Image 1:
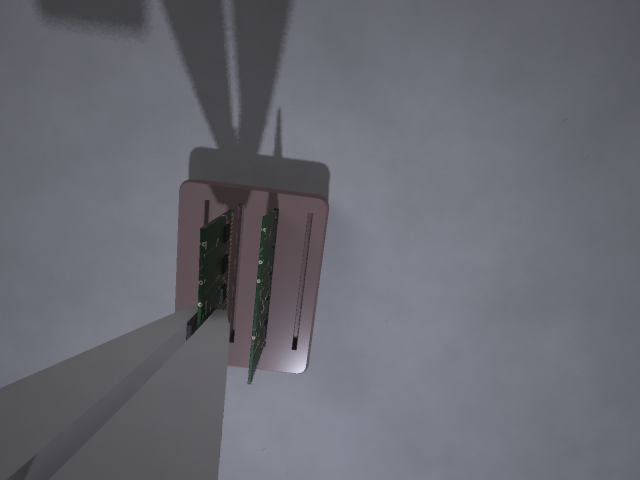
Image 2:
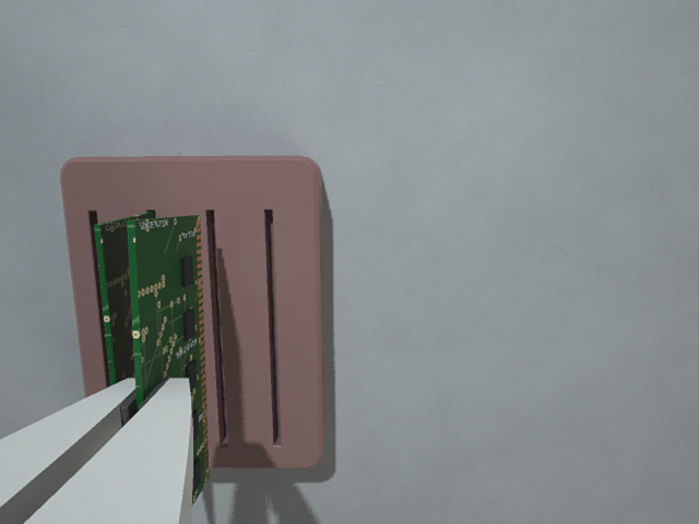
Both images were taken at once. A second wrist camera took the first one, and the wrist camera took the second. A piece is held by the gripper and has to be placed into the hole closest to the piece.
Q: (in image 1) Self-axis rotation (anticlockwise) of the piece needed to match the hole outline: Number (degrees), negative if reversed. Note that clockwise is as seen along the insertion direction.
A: 0
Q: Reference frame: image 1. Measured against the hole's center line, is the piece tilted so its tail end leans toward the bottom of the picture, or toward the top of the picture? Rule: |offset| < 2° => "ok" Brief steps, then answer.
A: Leading end at (227, 287)
10 mm back along its center line: (221, 296)
If it were straight, that would be at (220, 294)
The difference has a component of 1.5 px toward the bottom of the picture
At about 2.06 px/mm, that's 1.5 / 2.06 = 0.7 mm
Its tail end leans asin(0.7 / 10) = 4° that way, so its leading end points toward the top of the picture
Answer: Down
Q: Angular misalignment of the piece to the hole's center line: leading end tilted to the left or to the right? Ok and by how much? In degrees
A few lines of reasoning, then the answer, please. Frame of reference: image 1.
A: Leading end at (227, 287)
10 mm back along its center line: (221, 296)
If it were straight, that would be at (220, 294)
The difference has a component of 0.8 px to the right
At about 2.18 px/mm, that's 0.8 / 2.18 = 0.4 mm
Its tail end leans asin(0.4 / 10) = 2° that way, so its leading end points to the left
Answer: 2° left
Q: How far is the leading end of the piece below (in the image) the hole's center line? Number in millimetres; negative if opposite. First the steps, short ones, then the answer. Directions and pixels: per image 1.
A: Leading end at (227, 287), hole at (236, 276)
Gap along the axis ≈ 16.0 mm
Pushed straight in, it lands at (236, 277)
Its miss has a component of 0.7 px toward the bottom of the picture
Scale that way ≈ 1.76 px/mm
Offset = 0.7 / 1.76 = 0.4 mm
Answer: 0.4
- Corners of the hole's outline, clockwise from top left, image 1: (239, 205), (244, 206), (233, 341), (229, 340)
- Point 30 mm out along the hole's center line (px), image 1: (217, 297)
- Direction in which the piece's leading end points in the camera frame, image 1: [-0.04, -0.26, 0.97]
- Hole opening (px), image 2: (216, 333)
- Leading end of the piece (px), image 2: (202, 350)
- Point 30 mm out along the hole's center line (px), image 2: (187, 371)
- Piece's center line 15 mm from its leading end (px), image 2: (183, 367)
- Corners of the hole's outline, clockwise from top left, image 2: (205, 213), (213, 213), (227, 443), (219, 443)
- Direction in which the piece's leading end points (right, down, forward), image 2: [0.05, -0.12, 0.99]
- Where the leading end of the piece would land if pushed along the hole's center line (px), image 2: (216, 332)
